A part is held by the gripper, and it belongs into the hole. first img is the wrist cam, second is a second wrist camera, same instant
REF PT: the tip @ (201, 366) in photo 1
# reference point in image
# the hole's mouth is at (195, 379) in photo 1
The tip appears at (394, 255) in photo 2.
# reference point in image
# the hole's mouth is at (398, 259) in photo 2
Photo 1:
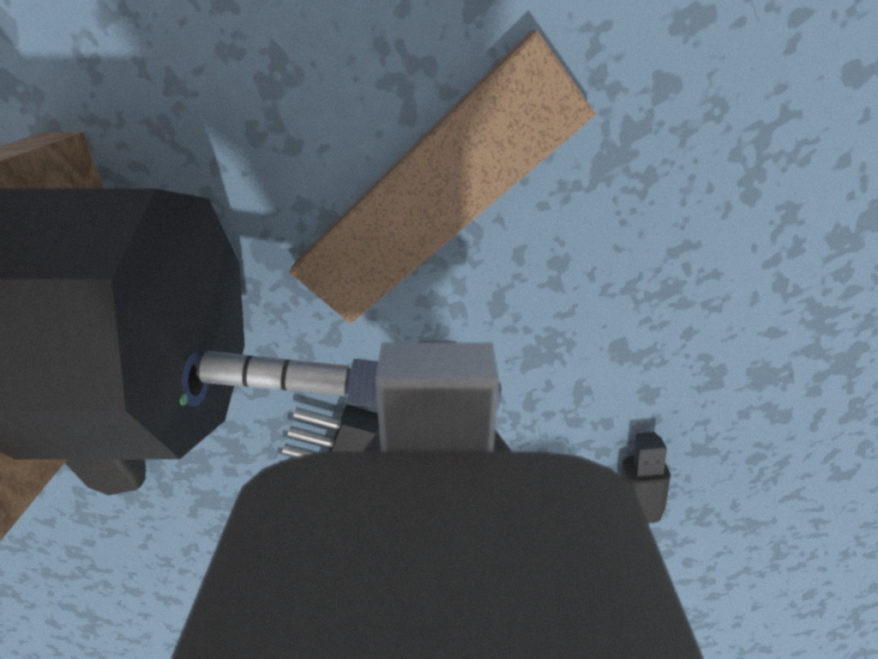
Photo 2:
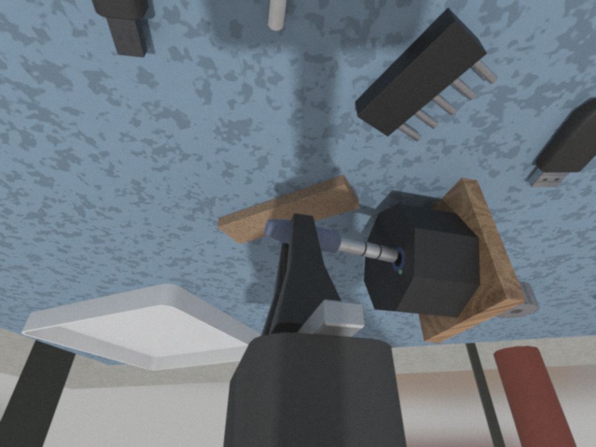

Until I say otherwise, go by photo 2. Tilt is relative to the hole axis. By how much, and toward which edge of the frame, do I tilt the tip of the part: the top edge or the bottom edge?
4° toward the top edge
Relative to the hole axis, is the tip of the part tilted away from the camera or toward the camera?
Away
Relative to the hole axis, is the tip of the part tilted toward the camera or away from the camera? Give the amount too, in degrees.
6° away
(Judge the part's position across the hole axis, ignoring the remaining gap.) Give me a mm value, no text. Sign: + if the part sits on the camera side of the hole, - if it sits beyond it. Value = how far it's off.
-2
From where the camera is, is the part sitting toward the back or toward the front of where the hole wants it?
back
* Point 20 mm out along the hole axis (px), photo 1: (296, 379)
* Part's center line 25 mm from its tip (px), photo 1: (326, 378)
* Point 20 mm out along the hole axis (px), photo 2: (356, 253)
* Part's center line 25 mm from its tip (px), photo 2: (346, 244)
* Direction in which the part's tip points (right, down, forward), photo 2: [0.93, 0.22, 0.30]
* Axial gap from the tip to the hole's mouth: 0 mm
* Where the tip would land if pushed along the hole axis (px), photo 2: (395, 255)
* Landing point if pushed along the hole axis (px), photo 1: (199, 366)
